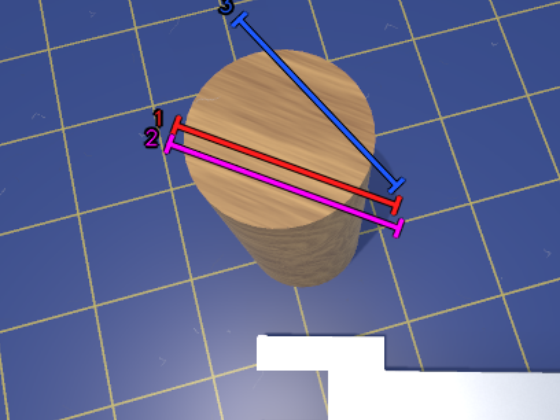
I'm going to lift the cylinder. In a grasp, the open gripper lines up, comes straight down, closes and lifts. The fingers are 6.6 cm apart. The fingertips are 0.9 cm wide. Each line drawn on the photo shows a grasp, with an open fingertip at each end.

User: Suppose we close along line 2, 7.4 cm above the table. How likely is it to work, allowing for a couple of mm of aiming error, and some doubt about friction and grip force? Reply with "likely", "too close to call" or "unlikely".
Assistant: likely
